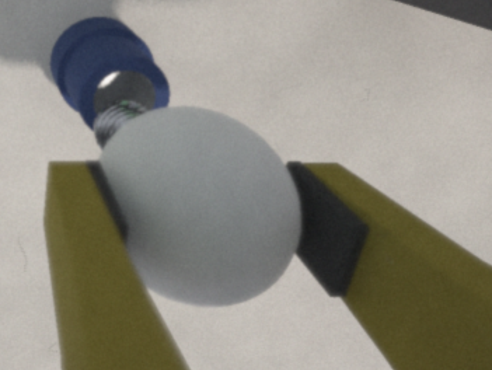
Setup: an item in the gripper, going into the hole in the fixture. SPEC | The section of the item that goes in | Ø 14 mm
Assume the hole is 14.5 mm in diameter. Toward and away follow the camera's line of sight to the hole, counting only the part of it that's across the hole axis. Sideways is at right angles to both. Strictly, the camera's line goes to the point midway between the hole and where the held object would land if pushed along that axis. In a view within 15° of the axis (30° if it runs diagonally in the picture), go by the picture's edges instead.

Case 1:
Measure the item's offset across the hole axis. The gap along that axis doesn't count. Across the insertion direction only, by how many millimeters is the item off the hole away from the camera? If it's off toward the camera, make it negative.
+3 mm
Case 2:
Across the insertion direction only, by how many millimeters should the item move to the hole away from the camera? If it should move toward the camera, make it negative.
-3 mm
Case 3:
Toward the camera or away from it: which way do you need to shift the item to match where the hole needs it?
Toward
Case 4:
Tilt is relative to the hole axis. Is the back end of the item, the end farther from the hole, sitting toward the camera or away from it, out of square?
Toward the camera
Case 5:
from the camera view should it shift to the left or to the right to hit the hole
to the right
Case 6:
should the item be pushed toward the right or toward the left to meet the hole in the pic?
toward the right
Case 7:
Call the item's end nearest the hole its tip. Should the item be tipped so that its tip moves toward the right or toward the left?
Its tip should move toward the right.
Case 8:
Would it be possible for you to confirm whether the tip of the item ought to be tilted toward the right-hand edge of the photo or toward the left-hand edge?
It ought to be tilted toward the right-hand edge.
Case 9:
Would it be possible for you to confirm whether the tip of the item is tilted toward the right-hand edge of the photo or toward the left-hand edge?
It is tilted toward the left-hand edge.
